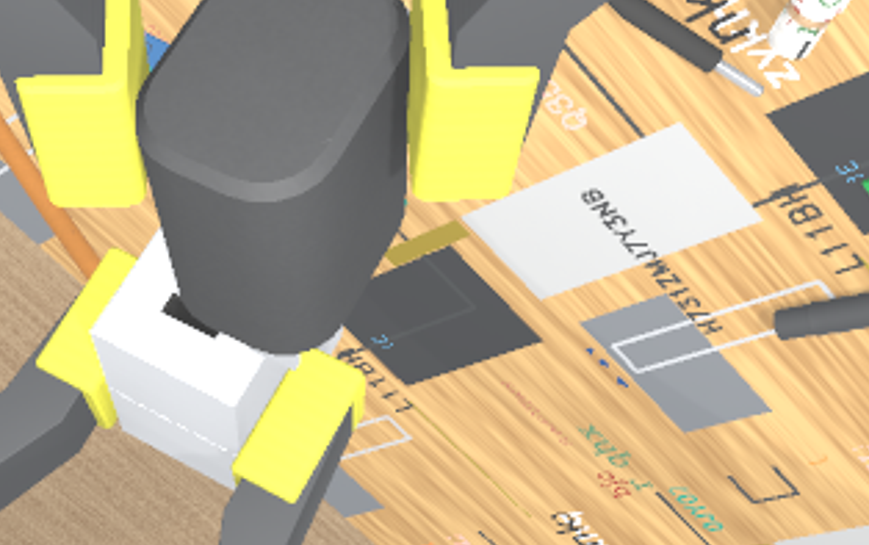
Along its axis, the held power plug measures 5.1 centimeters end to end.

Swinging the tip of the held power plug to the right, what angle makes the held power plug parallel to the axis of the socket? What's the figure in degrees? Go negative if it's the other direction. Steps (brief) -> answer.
Tip at (300, 314)
50 mm back along its center line: (272, 70)
If it were straight, that would be at (296, 82)
The difference has a component of 22.8 px to the left
At about 10.97 px/mm, that's 22.8 / 10.97 = 2.1 mm
Its rear end leans asin(2.1 / 50) = 2° that way, so its tip points to the right
Answer: -2
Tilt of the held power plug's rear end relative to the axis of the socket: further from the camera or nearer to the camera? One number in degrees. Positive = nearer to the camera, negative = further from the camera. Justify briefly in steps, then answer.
If it were straight, the held power plug would be seen about 25° from end-on
It's seen about 27° from end-on
Its rear end leans 27 - 25 = 2° further from the camera, so its tip points nearer to the camera
Answer: -2
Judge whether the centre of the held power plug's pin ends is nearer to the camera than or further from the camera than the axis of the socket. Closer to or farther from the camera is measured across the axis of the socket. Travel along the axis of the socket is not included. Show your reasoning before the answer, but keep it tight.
Tip at (300, 314), socket at (220, 275)
Gap along the axis ≈ 0.3 mm
Pushed straight in, it lands at (300, 315)
Its miss has a component of 46.3 px nearer to the camera
Scale that way ≈ 7.3 px/mm
Offset = 46.3 / 7.3 = 6.3 mm
Answer: nearer
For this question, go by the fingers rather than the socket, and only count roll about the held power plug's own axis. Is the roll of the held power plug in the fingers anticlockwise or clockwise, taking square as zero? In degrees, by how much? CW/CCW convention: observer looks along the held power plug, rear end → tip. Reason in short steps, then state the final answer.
Across its tip, its midline runs from (277, 304) to (323, 325)
Square in the fingers, that would run from (274, 315) to (326, 313)
So it's rolled about 30° clockwise
Answer: clockwise, 30 deg
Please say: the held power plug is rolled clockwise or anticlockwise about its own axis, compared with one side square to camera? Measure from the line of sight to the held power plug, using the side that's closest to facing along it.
clockwise
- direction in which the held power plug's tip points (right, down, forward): [0.09, 0.46, 0.88]
